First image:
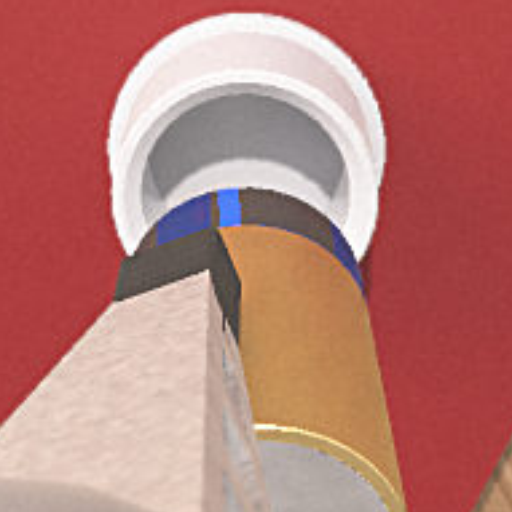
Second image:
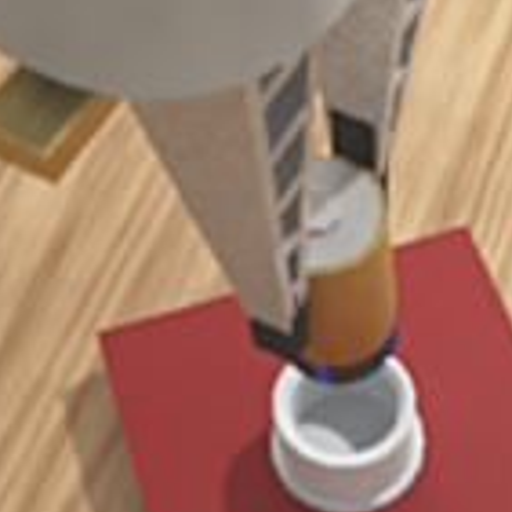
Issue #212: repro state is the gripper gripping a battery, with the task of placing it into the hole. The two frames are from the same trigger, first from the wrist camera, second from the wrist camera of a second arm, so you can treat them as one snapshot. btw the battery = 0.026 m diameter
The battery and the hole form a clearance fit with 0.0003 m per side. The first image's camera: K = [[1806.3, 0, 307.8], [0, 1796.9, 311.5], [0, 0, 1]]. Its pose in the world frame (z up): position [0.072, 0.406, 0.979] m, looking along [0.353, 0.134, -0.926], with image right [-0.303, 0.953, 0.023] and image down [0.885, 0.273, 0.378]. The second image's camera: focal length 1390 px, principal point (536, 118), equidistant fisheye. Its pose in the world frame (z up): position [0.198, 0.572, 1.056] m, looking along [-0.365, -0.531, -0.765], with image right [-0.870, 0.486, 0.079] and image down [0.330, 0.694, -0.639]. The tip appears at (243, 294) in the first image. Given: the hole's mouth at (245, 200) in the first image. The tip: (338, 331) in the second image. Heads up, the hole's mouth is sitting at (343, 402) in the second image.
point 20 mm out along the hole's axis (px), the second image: (340, 360)
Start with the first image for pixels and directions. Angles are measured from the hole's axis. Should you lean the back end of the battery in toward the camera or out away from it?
toward
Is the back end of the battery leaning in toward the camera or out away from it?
away
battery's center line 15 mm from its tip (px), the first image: (247, 360)
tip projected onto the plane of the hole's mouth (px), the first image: (246, 199)
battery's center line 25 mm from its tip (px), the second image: (329, 276)
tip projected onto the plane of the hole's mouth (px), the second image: (344, 402)
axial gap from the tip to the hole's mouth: 0.0327 m
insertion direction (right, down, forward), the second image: [-0.08, 0.64, 0.76]
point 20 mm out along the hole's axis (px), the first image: (243, 255)
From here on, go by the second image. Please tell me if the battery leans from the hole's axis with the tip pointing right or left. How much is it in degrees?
2.7 degrees right
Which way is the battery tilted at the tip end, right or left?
Right
